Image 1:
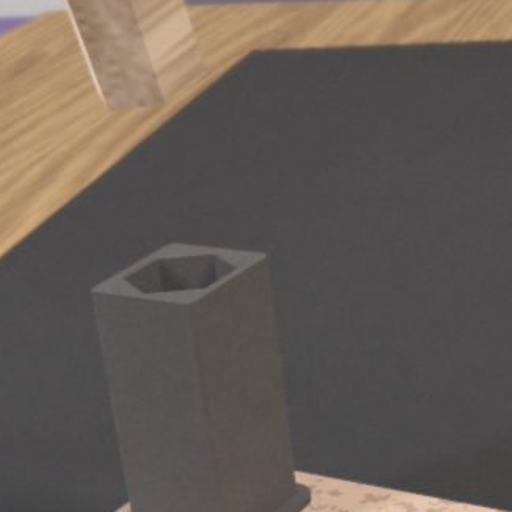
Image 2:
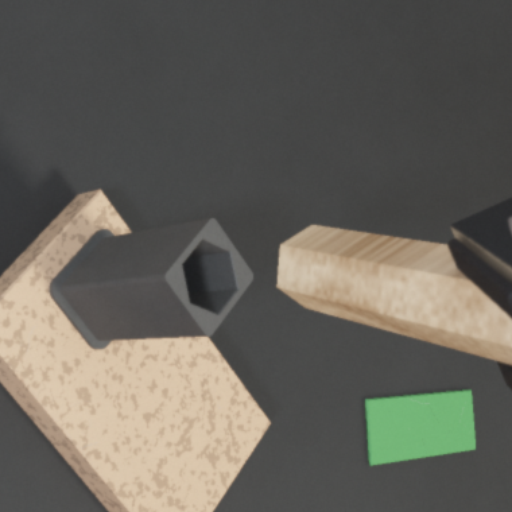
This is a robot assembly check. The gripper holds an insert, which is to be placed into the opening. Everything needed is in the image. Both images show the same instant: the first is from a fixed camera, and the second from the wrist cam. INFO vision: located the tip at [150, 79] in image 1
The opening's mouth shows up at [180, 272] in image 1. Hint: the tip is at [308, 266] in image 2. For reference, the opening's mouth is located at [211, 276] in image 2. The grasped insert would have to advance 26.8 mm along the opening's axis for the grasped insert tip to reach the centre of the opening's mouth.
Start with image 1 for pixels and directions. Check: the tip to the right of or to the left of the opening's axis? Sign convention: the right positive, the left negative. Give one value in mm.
0.0

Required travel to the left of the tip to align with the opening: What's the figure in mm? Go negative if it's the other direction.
0.0

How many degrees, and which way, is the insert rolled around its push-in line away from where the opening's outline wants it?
12° clockwise.

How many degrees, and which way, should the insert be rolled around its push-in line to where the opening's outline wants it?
12° counterclockwise.

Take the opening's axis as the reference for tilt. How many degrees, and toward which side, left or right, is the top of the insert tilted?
10 degrees, left

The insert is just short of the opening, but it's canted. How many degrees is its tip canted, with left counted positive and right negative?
-10°

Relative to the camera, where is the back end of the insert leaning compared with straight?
Toward the camera

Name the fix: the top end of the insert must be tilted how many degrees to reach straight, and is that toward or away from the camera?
14 degrees away from the camera
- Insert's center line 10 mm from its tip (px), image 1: [126, 10]
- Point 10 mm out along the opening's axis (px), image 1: [169, 202]
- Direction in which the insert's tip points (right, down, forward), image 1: [0.22, 0.74, 0.64]
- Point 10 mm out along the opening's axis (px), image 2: [245, 272]
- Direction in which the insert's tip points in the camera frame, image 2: [-0.42, -0.09, 0.90]
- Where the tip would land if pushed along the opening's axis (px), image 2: [210, 277]
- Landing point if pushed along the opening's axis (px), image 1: [180, 272]
